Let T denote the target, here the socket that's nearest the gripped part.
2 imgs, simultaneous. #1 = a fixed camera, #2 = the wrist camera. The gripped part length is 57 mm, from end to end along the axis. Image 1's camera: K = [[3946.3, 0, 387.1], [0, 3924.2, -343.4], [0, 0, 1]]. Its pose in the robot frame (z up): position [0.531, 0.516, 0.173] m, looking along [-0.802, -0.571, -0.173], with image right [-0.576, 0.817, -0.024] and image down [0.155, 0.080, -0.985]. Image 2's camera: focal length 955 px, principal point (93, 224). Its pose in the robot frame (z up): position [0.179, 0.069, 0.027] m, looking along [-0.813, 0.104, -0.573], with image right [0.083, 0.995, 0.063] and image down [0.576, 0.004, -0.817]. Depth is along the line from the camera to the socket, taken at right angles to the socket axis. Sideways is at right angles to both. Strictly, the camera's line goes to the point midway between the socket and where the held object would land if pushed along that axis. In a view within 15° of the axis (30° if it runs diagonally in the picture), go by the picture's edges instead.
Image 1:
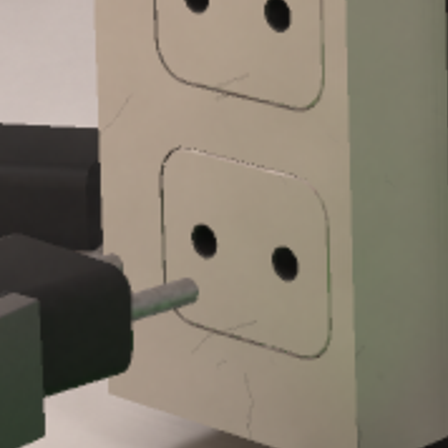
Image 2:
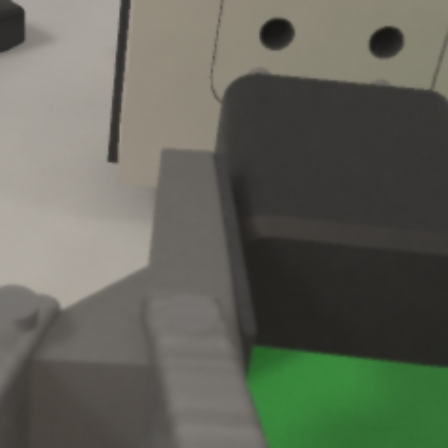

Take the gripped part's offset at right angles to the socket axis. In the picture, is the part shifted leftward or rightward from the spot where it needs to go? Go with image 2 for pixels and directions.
It's shifted leftward.

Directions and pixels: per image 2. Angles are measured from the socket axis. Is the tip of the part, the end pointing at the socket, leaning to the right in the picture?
Yes

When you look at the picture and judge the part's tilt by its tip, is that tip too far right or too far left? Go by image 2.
The tip is too far right.

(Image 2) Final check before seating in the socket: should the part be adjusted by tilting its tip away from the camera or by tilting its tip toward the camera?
It should be adjusted by tilting its tip 3° toward the camera.

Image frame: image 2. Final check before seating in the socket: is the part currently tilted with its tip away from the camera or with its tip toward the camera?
It is tilted with its tip 3° away from the camera.

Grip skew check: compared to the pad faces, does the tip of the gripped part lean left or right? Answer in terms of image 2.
Right
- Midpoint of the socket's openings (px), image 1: (244, 252)
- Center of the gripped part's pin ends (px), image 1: (153, 277)
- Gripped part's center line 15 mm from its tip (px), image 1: (83, 298)
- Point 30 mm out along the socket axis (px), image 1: (114, 298)
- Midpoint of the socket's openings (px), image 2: (331, 38)
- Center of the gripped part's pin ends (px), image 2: (318, 84)
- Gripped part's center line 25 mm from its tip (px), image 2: (334, 162)
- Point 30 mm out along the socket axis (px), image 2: (364, 122)
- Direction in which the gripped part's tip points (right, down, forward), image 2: [0.11, -0.55, 0.83]
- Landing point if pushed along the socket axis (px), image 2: (304, 41)
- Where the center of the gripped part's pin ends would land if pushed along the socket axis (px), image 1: (225, 252)

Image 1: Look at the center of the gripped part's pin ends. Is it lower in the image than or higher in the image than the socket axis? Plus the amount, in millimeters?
1 mm higher

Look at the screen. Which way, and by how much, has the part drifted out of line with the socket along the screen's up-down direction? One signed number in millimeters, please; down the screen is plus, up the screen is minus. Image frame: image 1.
-1 mm
